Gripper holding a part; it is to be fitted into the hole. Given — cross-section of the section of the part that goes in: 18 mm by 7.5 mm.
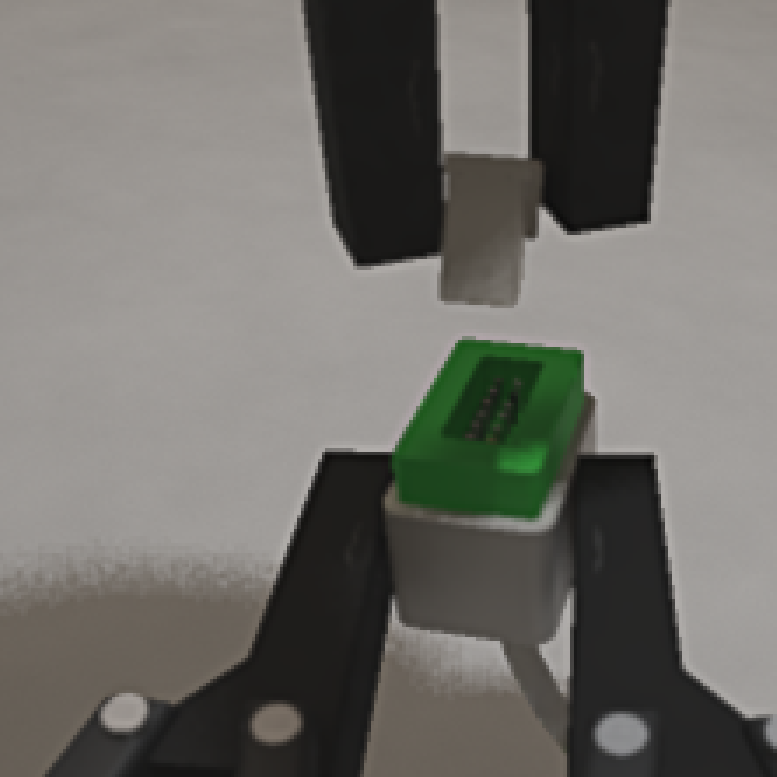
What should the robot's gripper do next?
Swing the part's tail end 6.0° to the left and 22.5° toward the viewer, pivoting on its leading end. Roll it 11.4° clockwise, as seen from its tail end. Move the part 0.9 mm to the right and 7.9 mm away from the viewer. Then slide it straight in.
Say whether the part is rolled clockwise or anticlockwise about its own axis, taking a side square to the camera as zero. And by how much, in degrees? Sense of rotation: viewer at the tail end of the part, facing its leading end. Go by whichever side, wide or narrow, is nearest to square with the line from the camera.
Clockwise, 3.2°
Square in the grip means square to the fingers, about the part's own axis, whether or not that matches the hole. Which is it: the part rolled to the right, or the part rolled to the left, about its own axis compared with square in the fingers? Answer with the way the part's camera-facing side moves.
Left
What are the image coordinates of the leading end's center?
(482, 298)
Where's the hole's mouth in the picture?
(494, 397)
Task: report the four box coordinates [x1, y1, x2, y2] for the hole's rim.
[438, 354, 546, 444]
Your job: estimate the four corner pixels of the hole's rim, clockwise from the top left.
(482, 354), (546, 361), (508, 444), (438, 436)
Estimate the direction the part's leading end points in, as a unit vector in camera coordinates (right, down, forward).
[-0.08, 0.99, 0.08]
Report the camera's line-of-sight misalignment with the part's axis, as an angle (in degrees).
85.9°
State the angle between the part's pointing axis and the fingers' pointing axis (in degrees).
23.3°
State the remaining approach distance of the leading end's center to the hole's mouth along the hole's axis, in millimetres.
16.6 mm
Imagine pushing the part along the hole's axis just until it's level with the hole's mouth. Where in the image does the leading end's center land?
(487, 435)
